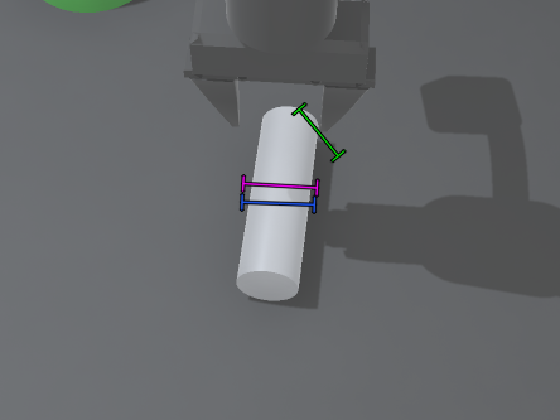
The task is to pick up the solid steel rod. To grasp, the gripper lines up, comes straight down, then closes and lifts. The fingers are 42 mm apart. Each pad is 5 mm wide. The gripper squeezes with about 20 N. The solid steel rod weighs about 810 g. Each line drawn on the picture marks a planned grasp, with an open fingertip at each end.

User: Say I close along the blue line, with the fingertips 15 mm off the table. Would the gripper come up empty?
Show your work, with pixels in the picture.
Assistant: Open fingertips: (242, 202) and (314, 204)
Way in: clear.
The fingers overlap it by 19 mm from their tips.
Width at the pads: 34 mm
Once gripped, the pads press on it about 5° from head-on.
Weight: about 810 g
Center of mass: (279, 201), 1 mm horizontally from the middle of where it's gripped
The pads can hold that.
Answer: No
